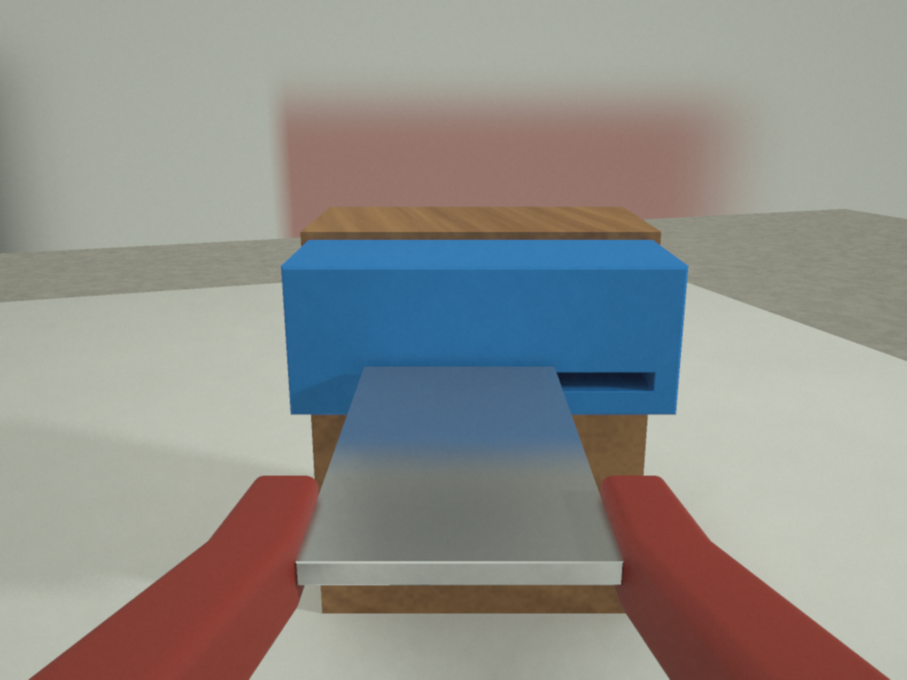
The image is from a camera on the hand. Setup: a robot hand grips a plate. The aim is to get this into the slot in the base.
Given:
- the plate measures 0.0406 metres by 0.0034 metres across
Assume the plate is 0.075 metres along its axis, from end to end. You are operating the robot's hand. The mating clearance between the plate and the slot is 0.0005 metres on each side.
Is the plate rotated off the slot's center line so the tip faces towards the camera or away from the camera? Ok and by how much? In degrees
0 degrees
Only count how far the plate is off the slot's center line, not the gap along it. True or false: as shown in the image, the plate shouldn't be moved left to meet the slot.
True
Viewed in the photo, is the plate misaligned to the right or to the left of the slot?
Left
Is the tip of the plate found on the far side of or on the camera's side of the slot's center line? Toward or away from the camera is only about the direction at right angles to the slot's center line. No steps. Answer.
Camera's side
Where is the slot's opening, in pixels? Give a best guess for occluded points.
(558, 382)
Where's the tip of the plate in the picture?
(459, 373)
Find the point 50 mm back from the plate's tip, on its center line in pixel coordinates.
(459, 480)
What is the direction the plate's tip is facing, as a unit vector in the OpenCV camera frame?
[0.00, -0.29, 0.96]
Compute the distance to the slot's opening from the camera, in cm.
17.4 cm
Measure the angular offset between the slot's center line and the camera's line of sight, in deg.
21 degrees
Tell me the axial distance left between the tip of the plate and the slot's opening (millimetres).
1 mm
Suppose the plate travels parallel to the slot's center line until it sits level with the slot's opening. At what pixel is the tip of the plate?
(459, 371)
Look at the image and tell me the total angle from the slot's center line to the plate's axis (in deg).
0 degrees
